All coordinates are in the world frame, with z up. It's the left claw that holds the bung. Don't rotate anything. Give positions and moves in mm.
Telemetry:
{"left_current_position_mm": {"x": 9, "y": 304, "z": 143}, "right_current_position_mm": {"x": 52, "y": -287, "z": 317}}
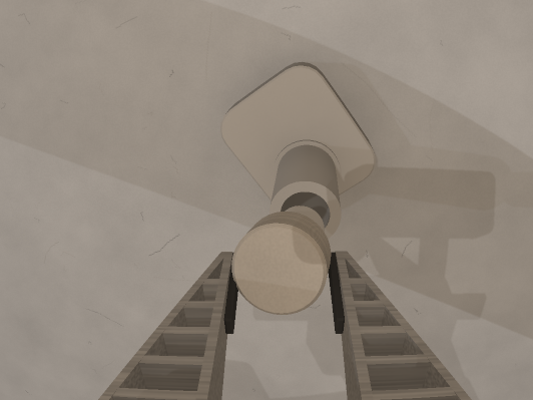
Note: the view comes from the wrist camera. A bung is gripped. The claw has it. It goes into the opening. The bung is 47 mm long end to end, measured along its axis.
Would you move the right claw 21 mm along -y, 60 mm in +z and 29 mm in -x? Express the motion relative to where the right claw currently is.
{"x": -29, "y": -21, "z": 60}

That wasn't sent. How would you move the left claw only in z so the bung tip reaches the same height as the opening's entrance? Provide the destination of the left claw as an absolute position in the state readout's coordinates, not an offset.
{"x": 9, "y": 304, "z": 132}
